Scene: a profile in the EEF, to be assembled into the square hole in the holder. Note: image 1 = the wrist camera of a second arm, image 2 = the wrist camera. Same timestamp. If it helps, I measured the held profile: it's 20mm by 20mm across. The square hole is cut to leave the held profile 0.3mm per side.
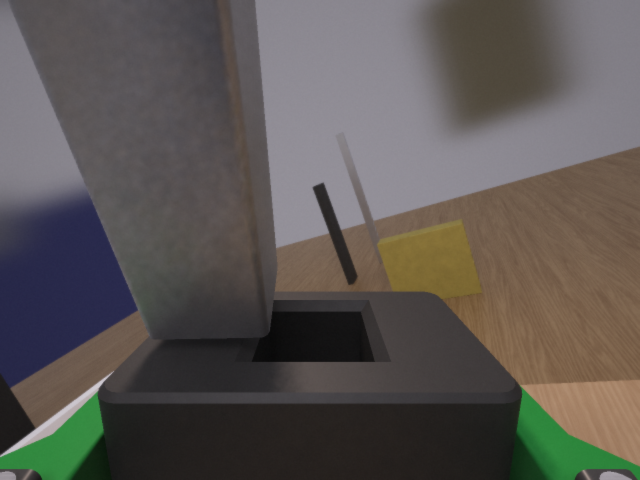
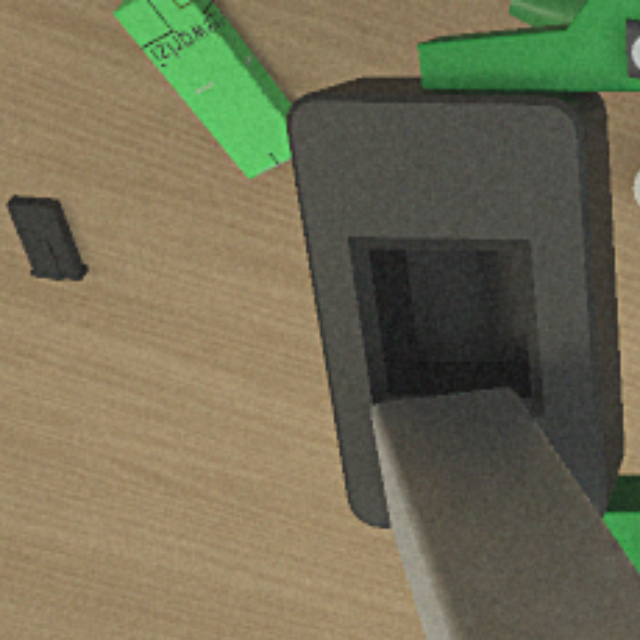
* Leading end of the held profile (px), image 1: x=221, y=296
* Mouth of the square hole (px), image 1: x=314, y=325
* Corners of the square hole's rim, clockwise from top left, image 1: x=268, y=303, x=361, y=303, x=376, y=354, x=249, y=354
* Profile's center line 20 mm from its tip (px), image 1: x=200, y=201
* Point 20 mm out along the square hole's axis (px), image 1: x=313, y=223
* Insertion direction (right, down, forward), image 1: [0.00, 0.98, 0.22]
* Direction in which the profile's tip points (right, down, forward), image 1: [-0.01, 0.83, 0.56]
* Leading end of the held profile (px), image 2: x=454, y=463
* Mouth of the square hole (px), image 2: x=449, y=329
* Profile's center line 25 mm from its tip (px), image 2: x=484, y=526
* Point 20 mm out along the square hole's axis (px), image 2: x=413, y=369
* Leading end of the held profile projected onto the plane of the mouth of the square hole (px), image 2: x=463, y=449
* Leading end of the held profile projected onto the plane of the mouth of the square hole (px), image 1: x=223, y=324
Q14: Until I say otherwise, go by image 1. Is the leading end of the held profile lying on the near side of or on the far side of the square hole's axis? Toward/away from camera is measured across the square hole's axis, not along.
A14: Far side
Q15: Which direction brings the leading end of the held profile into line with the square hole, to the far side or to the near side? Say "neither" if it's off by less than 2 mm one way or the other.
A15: Near side
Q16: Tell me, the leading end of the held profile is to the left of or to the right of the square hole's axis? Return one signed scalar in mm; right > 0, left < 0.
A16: -17
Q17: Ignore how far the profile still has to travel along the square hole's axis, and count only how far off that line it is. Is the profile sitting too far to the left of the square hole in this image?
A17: Yes
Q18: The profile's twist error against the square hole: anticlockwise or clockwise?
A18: The twist error is anticlockwise.
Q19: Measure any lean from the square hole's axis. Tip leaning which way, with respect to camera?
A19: Away from the camera.
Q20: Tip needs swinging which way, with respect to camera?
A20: Toward the camera.
